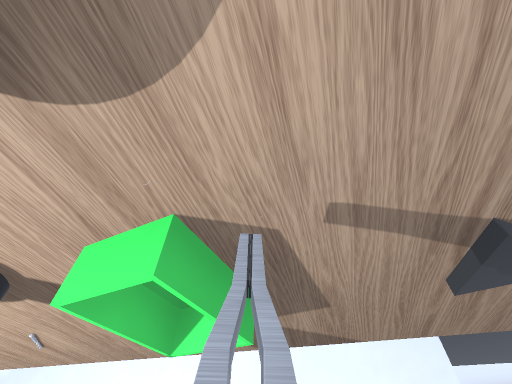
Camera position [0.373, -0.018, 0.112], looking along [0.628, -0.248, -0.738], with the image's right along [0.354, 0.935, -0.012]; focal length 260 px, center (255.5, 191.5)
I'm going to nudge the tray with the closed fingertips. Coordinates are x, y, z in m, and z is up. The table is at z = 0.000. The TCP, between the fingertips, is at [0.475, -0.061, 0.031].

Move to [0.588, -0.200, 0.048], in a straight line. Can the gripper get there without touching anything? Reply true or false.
false

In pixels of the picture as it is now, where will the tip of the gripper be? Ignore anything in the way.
[149, 366]
